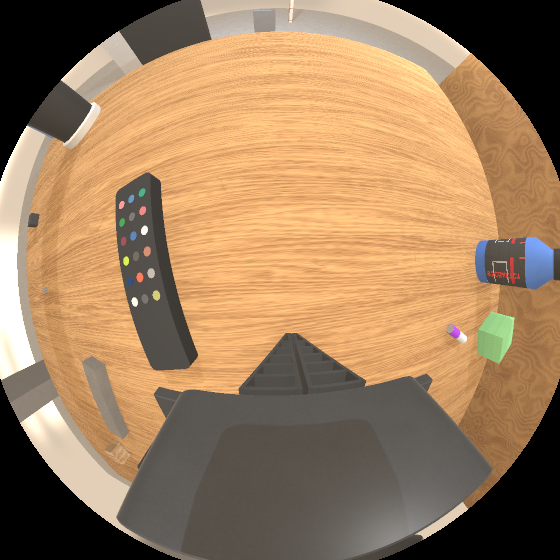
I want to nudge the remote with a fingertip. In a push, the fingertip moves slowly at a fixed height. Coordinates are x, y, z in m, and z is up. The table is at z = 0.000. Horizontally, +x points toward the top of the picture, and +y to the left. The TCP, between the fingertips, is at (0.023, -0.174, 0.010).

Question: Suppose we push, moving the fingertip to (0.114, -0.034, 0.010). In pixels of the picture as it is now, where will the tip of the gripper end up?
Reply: (122, 220)

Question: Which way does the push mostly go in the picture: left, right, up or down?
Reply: left

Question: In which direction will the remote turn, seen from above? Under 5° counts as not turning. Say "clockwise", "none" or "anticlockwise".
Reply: anticlockwise
